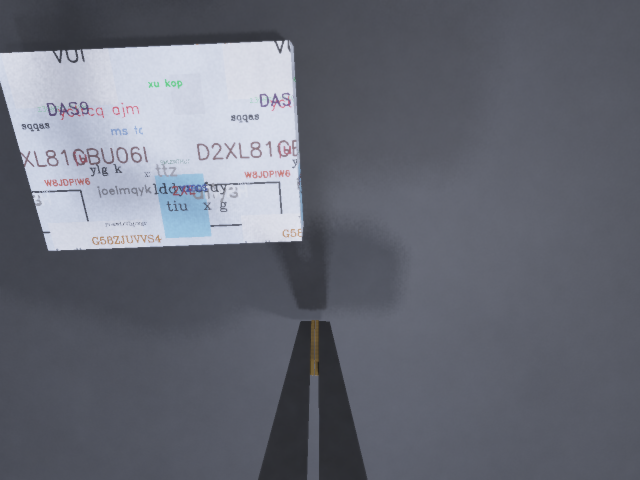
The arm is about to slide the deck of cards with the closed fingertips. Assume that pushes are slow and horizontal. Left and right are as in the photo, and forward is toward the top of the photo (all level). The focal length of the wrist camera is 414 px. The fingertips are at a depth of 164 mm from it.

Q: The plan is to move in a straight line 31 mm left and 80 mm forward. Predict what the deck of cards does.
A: It slides, and turns counterclockwise by about 35° (seen from above).

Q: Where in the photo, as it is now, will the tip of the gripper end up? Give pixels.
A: [219, 116]

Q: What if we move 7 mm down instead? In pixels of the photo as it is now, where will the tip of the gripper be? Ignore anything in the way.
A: [315, 317]

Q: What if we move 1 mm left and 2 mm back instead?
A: [311, 330]
